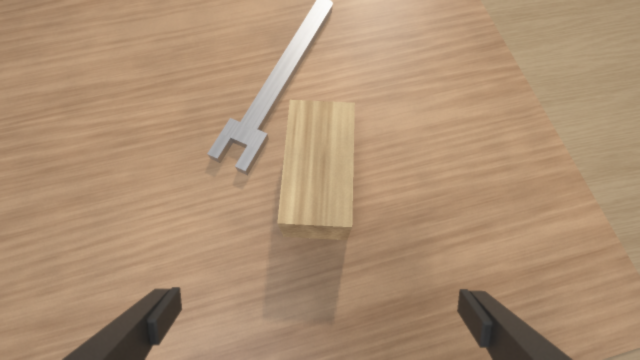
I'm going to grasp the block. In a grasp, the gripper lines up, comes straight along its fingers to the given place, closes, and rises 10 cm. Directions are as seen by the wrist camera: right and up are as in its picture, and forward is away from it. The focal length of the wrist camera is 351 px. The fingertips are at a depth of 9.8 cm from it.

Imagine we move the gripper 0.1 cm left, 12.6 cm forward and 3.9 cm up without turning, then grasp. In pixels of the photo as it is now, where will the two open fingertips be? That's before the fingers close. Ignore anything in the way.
(258, 170) and (378, 171)

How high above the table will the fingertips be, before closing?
1.9 cm

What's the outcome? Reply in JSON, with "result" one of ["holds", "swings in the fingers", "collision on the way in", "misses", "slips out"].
{"result": "holds"}
